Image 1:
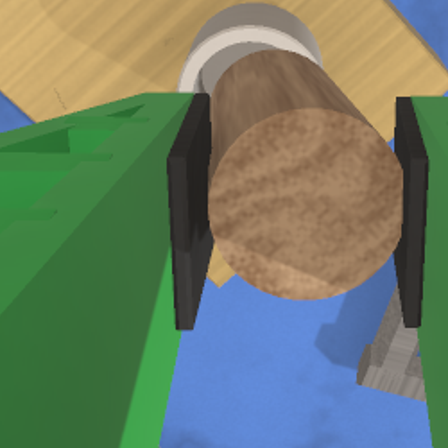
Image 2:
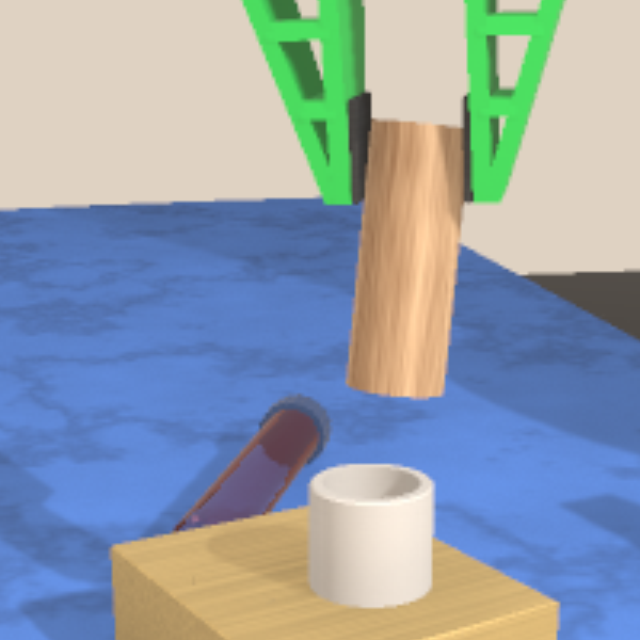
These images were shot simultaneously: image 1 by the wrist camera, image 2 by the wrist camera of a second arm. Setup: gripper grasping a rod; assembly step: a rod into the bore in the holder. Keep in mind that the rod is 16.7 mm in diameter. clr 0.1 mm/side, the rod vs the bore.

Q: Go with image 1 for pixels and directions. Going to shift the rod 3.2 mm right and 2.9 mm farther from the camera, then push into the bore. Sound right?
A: No. That move goes the wrong way. Tilt the rod's rear end 3.7 deg left and 6.9 deg farther from the camera, pivoting on its tip. Move the rod 3.2 mm left and 2.9 mm farther from the camera. Then slide it straight in.
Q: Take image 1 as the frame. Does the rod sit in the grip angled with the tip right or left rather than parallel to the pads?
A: Left
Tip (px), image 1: [275, 114]
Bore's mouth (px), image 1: [252, 99]
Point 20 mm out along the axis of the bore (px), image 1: [247, 142]
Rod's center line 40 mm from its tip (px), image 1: [305, 192]
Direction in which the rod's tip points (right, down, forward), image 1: [-0.22, -0.22, 0.95]
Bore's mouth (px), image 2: [371, 482]
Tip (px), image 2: [394, 388]
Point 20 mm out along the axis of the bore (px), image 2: [372, 369]
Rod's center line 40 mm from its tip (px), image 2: [418, 152]
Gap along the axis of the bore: 16.2 mm
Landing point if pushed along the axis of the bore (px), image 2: [393, 478]
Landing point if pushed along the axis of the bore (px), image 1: [276, 82]
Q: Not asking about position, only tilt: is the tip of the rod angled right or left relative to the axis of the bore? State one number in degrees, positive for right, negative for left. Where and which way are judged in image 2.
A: -5.2
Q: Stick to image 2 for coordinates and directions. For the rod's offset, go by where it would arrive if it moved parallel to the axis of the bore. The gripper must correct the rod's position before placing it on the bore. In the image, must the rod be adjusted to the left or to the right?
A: To the left
